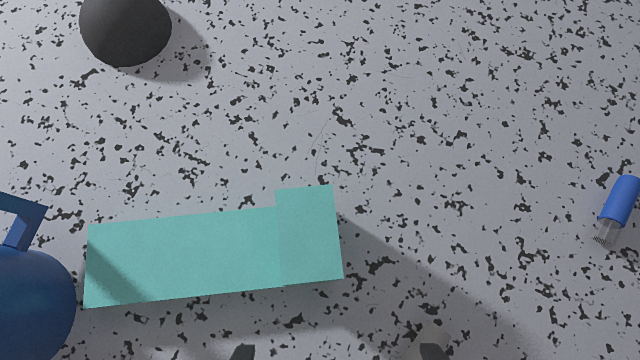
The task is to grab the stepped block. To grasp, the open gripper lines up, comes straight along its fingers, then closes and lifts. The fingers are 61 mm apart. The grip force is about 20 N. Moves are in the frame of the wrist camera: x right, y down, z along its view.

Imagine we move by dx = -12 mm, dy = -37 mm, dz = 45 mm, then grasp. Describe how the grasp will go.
The fingers miss it, and close on air.

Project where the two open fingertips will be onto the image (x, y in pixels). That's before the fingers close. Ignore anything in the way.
(246, 230) and (370, 230)

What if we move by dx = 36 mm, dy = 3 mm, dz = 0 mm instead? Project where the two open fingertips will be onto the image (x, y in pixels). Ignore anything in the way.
(352, 356) and (515, 355)
